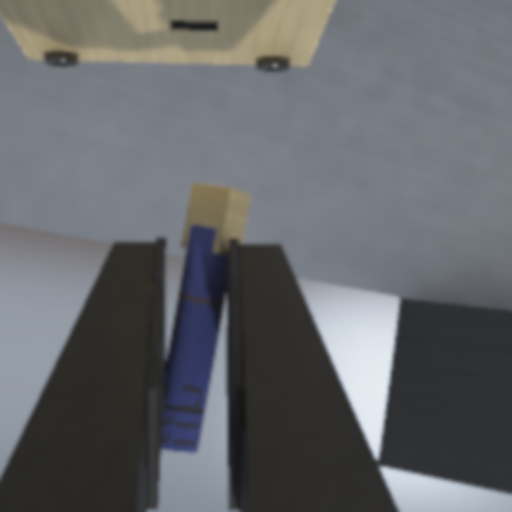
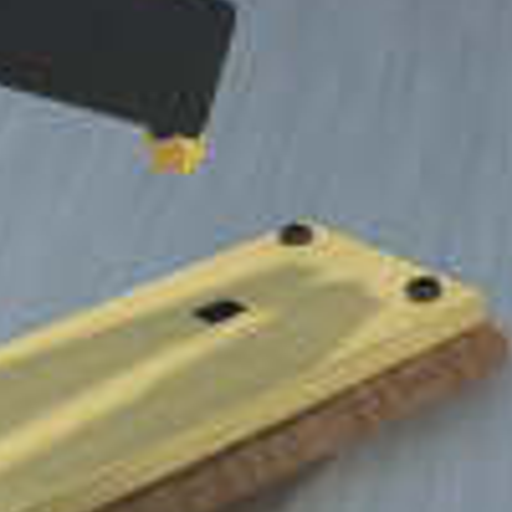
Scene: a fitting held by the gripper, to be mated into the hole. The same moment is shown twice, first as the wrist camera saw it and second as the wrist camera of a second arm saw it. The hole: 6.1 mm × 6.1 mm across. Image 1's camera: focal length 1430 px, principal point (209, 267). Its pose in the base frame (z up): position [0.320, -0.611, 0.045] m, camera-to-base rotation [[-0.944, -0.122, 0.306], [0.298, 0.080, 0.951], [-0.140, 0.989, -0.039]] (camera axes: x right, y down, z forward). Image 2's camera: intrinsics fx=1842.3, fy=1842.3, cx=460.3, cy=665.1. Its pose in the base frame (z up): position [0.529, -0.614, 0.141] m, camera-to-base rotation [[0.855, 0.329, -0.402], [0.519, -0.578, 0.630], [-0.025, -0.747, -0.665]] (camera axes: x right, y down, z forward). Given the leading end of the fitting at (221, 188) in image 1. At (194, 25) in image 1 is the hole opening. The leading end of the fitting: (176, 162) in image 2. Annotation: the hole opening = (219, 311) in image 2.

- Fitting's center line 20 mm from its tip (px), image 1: (193, 343)
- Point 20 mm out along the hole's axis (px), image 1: (190, 181)
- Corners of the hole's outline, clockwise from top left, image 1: (169, 20), (218, 21), (217, 31), (170, 30)
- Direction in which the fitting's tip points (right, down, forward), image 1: [0.18, -0.98, 0.04]
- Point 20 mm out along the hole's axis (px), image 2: (193, 174)
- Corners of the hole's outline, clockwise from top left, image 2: (189, 313), (225, 297), (250, 309), (214, 325)
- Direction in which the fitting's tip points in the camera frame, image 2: [0.00, 0.73, 0.69]
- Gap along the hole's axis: 20.7 mm
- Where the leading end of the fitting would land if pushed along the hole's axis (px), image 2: (204, 303)
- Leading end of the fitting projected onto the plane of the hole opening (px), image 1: (225, 26)

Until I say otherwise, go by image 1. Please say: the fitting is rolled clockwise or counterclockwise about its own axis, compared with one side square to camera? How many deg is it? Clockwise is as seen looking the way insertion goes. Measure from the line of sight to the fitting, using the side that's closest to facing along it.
Counterclockwise, 29 degrees

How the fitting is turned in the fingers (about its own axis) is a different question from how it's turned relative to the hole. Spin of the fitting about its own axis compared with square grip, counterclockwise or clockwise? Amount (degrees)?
Counterclockwise, 29 degrees

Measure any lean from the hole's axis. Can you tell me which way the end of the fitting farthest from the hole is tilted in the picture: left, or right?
Left

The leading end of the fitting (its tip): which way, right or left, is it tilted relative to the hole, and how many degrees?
Right, 9°

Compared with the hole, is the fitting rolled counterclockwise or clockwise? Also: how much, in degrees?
Counterclockwise, 29 degrees
